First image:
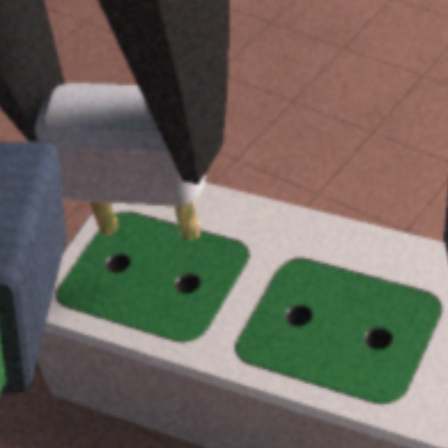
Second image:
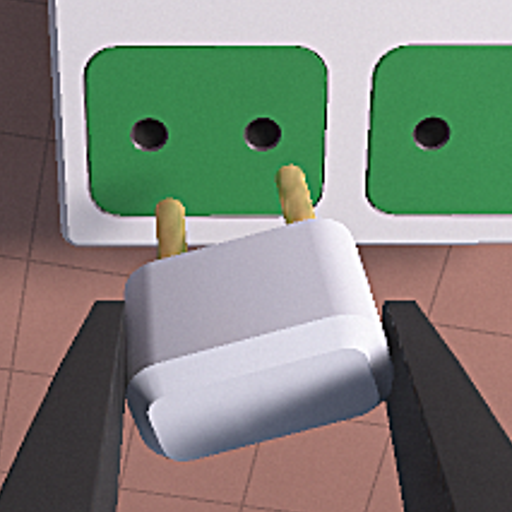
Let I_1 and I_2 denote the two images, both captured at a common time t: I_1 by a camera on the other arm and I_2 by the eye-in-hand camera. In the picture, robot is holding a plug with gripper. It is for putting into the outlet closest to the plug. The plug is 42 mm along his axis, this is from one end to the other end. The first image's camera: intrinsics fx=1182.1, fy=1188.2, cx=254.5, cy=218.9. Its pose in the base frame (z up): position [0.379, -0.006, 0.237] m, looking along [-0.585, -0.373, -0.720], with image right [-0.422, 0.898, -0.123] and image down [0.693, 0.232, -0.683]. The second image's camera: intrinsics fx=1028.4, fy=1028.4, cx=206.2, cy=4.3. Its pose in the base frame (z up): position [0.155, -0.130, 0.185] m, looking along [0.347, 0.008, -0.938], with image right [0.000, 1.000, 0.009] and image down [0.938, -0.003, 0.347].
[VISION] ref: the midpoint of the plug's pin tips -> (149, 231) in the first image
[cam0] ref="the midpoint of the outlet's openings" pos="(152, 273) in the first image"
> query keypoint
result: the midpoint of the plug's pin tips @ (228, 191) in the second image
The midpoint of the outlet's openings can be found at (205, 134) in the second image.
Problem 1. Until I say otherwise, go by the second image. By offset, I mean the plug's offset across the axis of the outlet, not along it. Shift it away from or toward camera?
Toward
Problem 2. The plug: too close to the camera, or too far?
Too far
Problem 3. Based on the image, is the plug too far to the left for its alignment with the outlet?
No
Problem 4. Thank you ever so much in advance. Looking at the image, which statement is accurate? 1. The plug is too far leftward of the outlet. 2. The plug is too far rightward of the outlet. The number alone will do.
2
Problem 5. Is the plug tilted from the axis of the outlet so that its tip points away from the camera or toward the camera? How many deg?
toward, 6°
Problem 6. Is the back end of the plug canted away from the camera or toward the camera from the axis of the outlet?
away
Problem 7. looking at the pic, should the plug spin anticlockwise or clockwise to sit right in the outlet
clockwise
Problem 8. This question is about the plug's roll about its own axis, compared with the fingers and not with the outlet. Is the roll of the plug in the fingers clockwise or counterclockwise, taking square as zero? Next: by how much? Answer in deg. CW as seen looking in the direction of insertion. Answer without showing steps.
counterclockwise, 16°
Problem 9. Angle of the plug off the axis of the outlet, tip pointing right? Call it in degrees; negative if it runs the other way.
-4
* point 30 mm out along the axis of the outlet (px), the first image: (126, 183)
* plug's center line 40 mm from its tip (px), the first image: (114, 112)
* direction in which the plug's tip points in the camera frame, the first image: [0.10, 0.59, 0.80]
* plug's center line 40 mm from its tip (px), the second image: (262, 396)
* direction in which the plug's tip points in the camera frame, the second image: [-0.08, -0.44, 0.89]
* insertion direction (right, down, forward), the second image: [-0.01, -0.35, 0.94]
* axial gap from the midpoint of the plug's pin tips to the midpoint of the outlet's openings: 17 mm
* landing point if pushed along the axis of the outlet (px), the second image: (225, 139)
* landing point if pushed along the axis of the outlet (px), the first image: (162, 279)
